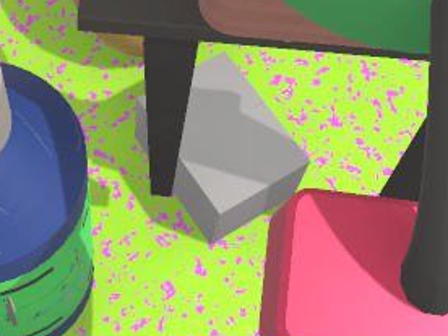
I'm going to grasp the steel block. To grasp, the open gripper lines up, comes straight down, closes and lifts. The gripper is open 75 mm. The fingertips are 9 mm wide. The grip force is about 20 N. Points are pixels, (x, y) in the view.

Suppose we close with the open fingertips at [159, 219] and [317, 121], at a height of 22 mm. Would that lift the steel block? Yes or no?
Yes
